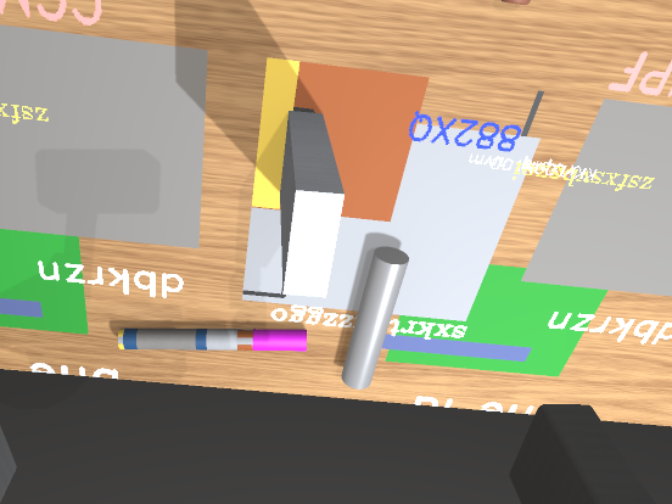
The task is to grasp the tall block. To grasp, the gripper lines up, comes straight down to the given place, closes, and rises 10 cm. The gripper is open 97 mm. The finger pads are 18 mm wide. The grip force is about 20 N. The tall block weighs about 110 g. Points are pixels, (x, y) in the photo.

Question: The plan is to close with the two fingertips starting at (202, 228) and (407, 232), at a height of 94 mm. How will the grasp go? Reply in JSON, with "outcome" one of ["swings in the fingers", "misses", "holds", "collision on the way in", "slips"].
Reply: {"outcome": "holds"}
